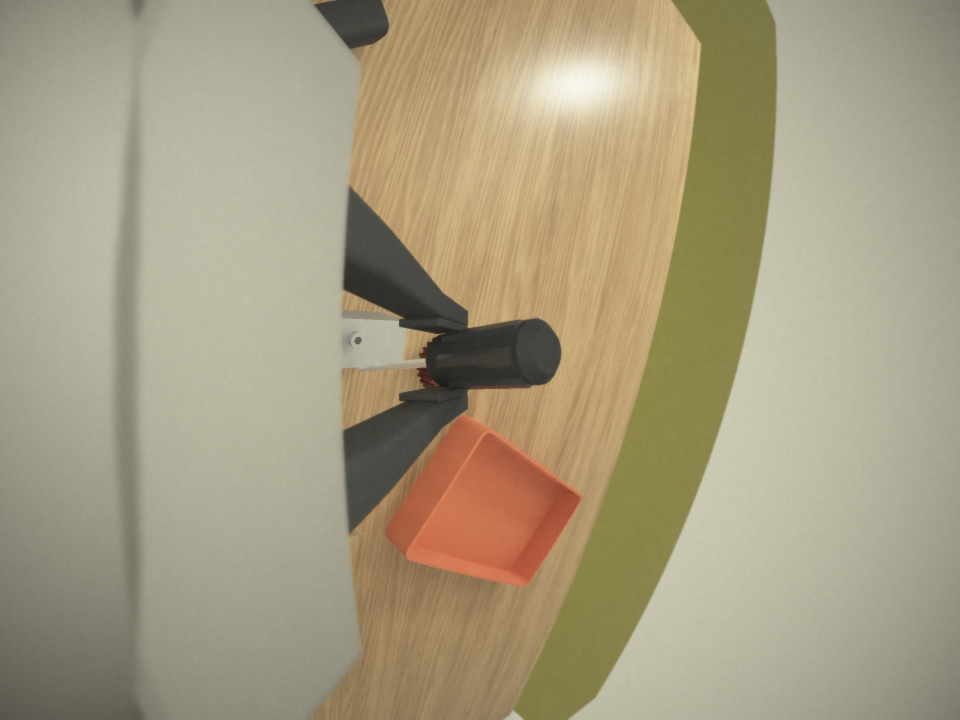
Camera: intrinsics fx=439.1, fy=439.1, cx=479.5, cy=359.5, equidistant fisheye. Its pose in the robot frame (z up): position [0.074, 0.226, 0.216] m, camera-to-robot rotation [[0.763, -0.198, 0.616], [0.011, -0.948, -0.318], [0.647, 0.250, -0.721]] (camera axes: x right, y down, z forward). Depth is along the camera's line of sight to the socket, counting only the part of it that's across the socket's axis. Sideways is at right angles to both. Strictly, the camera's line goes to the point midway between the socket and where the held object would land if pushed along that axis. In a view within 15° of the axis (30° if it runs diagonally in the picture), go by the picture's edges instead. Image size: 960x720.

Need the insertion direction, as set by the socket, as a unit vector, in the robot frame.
[0.00, 0.00, -1.00]
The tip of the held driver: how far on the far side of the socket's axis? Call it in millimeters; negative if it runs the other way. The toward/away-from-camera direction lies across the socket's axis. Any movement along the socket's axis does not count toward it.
7.9
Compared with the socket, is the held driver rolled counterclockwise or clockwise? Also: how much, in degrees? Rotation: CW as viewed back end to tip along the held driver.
Hard to tell from this view: somewhere between 6° clockwise and 31° counterclockwise. I'd look again from closer, or from another side.
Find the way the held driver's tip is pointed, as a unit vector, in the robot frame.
[-0.07, -0.30, -0.95]
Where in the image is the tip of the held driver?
(361, 369)
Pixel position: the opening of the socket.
(358, 340)
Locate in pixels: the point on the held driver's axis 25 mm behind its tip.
(388, 366)
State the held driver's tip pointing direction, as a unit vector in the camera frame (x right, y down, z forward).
[-0.67, 0.06, 0.74]
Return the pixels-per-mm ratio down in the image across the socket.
2.2
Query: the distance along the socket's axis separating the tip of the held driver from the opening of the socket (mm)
2.0
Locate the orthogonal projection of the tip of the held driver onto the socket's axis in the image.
(359, 341)
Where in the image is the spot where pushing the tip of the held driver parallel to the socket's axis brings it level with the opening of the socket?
(359, 368)
